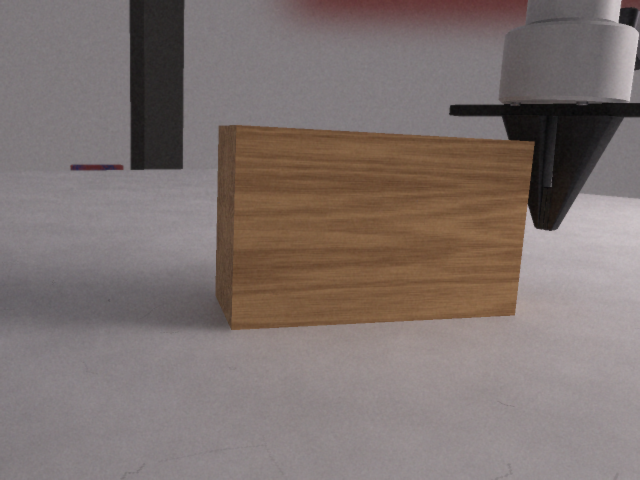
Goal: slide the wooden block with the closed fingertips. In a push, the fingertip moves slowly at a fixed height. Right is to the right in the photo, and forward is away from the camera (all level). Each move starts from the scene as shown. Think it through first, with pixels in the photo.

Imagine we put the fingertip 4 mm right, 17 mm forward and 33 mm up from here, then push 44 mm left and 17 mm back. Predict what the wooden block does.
Center of mass: (368, 221)
Path: (547, 164) to (475, 162)
Looking along the push, its line passes 1 mm left of the center of mass.
That leaves almost no lever to turn it.
Answer: It slides along with almost no turn.

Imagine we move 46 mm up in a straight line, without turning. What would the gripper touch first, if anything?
Path of the gripper's tip: (545, 229) to (556, 139)
Height above the table: 40 mm to 87 mm
Nothing is in the way.
Answer: Nothing

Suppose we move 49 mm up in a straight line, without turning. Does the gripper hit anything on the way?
Path of the gripper's tip: (545, 229) to (557, 135)
Height above the table: 40 mm to 89 mm
Nothing is in the way.
Answer: No.
